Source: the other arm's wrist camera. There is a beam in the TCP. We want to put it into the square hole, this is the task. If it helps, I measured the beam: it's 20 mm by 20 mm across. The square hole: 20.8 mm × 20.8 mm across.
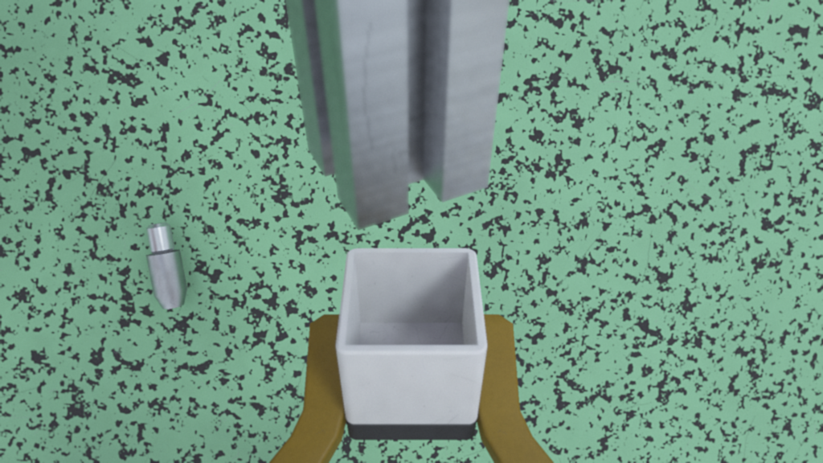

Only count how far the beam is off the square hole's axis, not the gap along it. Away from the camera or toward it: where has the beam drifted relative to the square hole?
Away from it
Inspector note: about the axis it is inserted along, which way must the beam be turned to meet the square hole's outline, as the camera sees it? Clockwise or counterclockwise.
clockwise
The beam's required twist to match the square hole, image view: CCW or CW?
CW
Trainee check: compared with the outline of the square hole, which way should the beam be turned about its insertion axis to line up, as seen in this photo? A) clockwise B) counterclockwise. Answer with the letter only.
A
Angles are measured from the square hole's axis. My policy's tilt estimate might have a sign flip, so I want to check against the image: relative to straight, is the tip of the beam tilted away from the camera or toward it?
The tip is tilted away from the camera.
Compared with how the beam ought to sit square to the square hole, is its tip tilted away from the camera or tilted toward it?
Away from the camera
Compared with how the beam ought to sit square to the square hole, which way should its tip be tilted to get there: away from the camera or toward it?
Toward it
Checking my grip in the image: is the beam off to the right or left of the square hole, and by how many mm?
Left, 2.4 mm
